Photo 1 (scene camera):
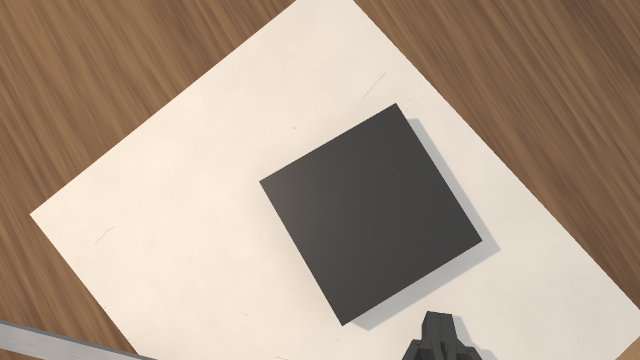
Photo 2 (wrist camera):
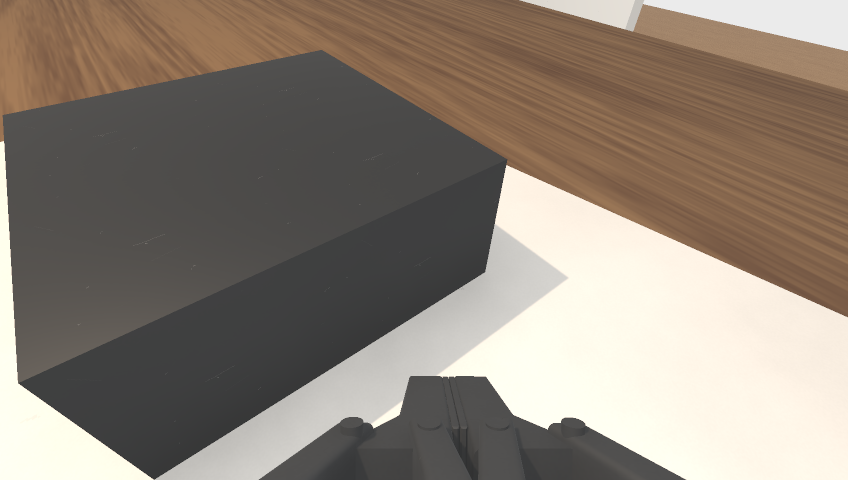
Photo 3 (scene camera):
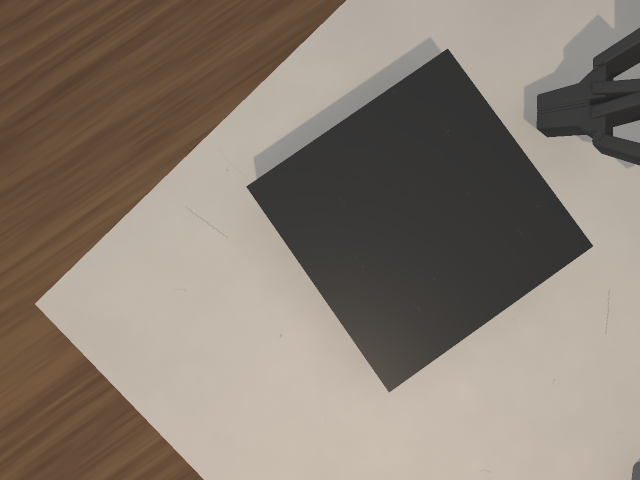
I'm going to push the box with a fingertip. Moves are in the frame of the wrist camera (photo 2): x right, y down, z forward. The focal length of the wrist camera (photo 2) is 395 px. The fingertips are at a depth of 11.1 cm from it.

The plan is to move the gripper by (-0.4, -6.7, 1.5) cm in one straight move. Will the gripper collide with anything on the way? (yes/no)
yes

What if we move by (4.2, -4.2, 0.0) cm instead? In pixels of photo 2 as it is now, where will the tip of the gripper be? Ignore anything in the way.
(596, 267)

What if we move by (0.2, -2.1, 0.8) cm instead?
(454, 333)
